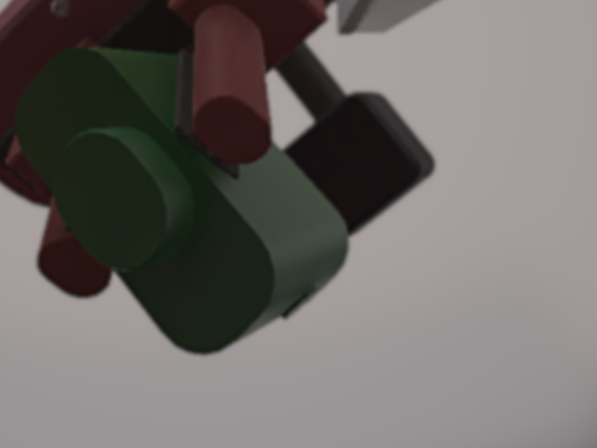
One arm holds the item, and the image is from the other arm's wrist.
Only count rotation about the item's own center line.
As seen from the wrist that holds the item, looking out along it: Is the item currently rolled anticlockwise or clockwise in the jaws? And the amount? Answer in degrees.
5.7 deg clockwise

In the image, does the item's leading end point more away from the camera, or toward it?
Toward
